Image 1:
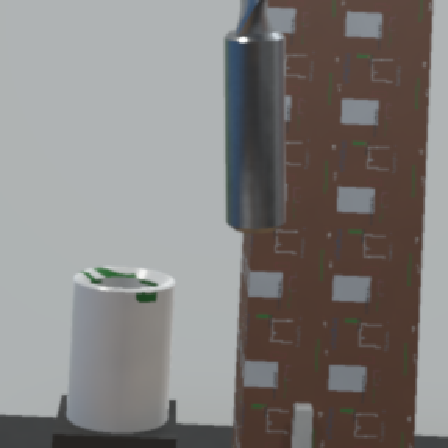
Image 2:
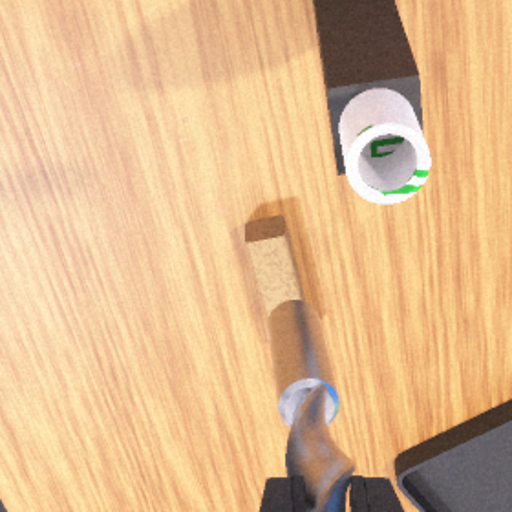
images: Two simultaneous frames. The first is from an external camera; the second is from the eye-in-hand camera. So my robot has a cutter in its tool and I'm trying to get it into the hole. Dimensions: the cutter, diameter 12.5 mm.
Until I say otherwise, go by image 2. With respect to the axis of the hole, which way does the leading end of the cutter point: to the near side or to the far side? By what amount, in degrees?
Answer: Far side, 4°
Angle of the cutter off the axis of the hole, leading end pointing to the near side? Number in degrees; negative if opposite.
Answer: -4
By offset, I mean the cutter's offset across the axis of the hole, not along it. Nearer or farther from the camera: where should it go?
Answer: nearer
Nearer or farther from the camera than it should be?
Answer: farther
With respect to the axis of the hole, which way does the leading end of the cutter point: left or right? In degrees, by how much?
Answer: Left, 4°
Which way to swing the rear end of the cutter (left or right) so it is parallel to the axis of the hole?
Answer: Left
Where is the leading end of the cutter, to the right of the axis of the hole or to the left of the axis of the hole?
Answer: Left
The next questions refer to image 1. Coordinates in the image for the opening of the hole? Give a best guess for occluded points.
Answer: (124, 277)
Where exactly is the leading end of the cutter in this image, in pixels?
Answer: (255, 226)
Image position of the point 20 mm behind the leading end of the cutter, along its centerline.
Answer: (255, 132)
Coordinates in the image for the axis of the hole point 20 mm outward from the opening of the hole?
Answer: (130, 170)
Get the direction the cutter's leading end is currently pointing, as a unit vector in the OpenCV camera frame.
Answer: [0.01, 0.99, 0.13]
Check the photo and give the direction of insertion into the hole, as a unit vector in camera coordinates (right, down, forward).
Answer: [-0.06, 1.00, 0.05]
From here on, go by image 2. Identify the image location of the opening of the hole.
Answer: (388, 165)
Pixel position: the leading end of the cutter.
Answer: (293, 321)
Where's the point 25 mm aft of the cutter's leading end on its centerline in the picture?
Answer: (302, 370)
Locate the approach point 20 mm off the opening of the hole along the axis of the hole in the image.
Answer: (398, 201)
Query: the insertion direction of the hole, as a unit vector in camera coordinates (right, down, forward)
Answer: [0.00, -0.55, 0.84]
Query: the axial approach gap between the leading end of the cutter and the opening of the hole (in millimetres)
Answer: 4.2 mm
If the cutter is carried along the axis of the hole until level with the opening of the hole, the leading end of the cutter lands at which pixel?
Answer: (293, 312)
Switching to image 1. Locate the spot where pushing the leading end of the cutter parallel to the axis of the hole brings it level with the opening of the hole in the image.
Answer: (254, 246)
